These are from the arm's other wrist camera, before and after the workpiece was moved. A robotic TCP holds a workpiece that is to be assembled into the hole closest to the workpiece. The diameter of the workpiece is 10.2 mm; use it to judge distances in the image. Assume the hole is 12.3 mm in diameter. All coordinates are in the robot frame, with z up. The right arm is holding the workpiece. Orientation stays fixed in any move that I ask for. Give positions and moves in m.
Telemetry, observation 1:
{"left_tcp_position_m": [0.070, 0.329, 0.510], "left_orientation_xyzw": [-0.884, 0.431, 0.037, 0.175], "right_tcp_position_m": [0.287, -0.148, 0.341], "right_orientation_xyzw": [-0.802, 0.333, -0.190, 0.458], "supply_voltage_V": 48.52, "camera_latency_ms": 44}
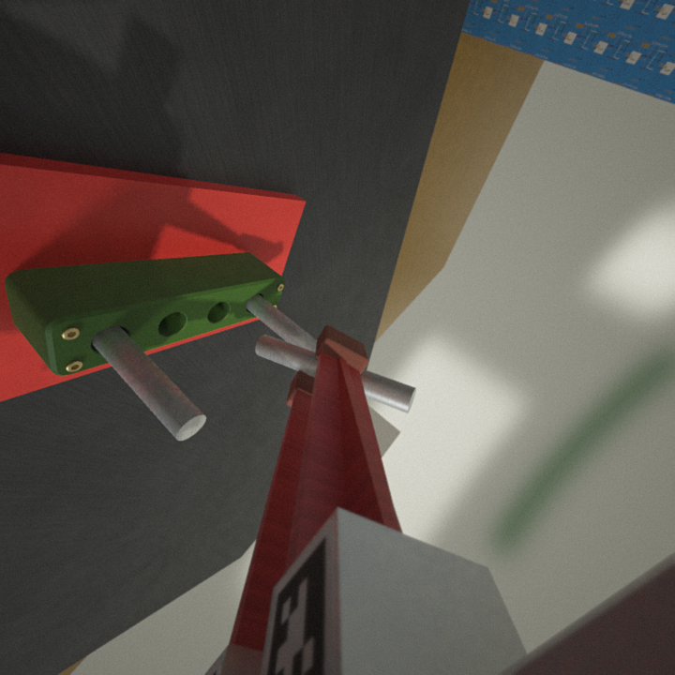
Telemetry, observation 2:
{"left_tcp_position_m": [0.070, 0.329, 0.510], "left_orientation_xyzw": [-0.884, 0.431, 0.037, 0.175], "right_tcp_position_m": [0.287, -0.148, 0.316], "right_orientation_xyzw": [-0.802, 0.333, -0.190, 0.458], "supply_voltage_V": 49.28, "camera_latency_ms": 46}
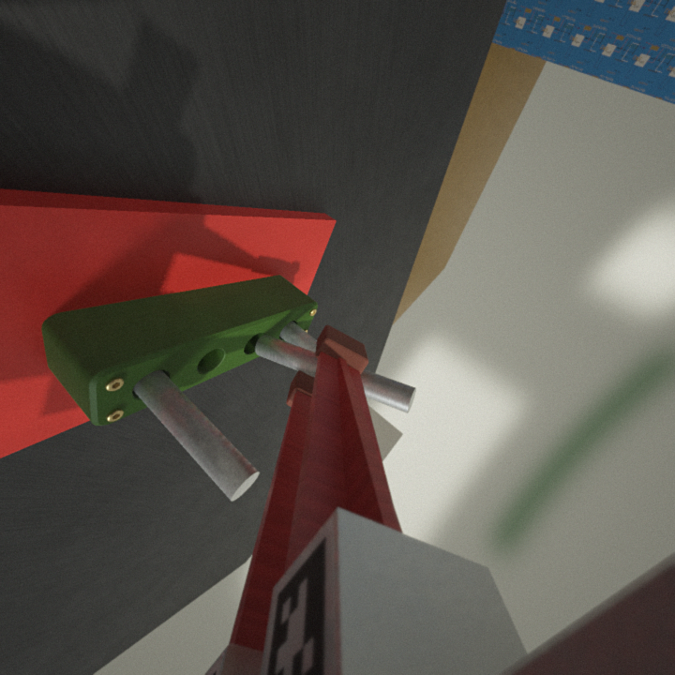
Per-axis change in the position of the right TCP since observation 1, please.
[0.000, 0.000, -0.025]
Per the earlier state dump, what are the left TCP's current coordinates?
[0.070, 0.329, 0.510]
